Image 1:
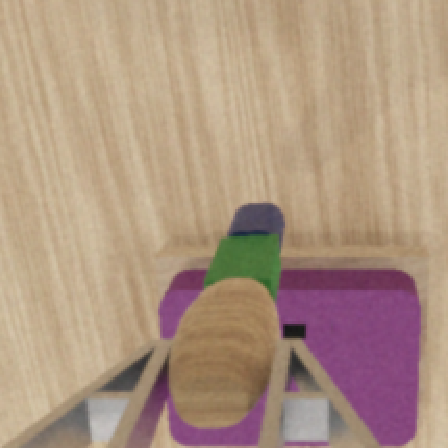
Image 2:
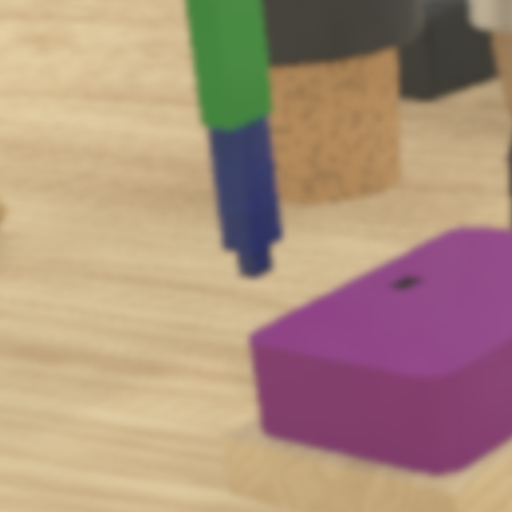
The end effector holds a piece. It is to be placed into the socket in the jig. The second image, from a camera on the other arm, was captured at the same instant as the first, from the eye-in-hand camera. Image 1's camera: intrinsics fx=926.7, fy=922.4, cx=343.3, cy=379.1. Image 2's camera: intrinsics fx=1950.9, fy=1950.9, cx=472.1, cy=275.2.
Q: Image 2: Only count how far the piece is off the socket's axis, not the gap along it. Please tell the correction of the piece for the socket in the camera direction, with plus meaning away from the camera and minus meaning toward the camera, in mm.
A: -11 mm

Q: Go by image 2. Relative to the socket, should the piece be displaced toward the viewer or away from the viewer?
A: Toward the viewer

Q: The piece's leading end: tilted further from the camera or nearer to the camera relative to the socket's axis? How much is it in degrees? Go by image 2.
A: nearer, 0.2°
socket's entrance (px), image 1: (294, 331)
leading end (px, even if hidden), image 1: (261, 216)
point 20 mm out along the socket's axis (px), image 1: (289, 372)
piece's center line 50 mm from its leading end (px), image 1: (235, 310)
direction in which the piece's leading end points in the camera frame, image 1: [-0.01, -0.42, 0.91]
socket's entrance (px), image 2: (406, 283)
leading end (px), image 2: (256, 274)
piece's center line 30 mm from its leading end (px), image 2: (231, 71)
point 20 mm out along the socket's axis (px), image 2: (390, 145)
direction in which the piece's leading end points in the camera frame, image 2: [0.08, 0.94, 0.33]
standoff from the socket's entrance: 0 mm
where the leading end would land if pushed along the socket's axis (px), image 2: (256, 275)
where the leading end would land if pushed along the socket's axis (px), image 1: (261, 215)
